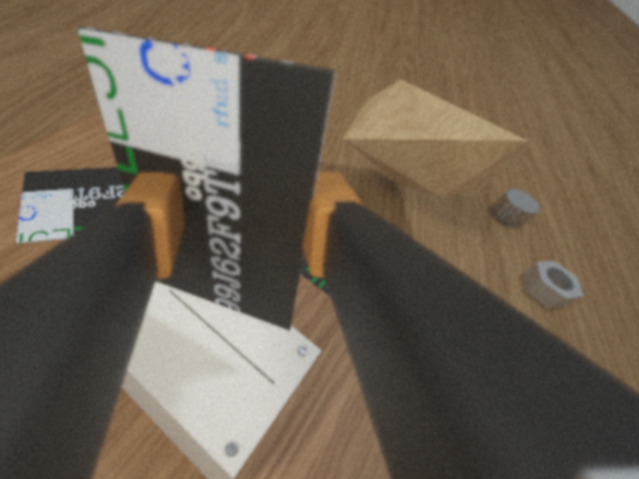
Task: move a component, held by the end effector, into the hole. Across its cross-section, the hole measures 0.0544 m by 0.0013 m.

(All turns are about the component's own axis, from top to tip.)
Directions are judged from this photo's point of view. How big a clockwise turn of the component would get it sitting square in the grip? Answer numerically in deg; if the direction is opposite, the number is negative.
-23
